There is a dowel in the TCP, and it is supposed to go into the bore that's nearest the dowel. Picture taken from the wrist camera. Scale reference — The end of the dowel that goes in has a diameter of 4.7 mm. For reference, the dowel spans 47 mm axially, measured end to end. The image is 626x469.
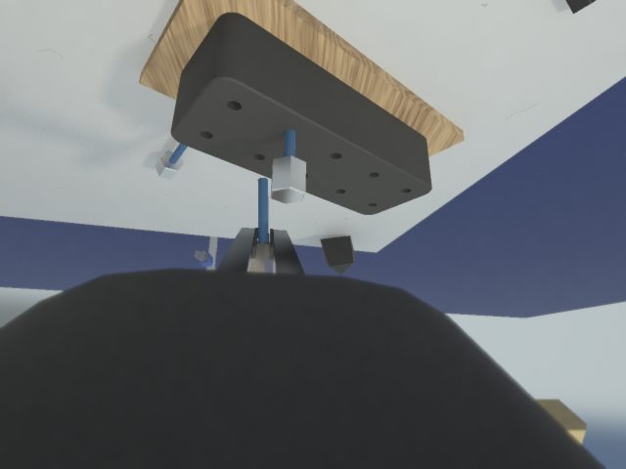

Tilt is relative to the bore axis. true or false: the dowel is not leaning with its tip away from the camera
true
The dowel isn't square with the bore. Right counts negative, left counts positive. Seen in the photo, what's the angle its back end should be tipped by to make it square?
4°
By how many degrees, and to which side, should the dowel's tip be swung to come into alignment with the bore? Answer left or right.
4 degrees, right
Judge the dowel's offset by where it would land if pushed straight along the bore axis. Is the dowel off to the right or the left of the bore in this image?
The right
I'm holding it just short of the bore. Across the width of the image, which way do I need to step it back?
To the left.
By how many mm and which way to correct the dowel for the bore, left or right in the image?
2.6 mm left
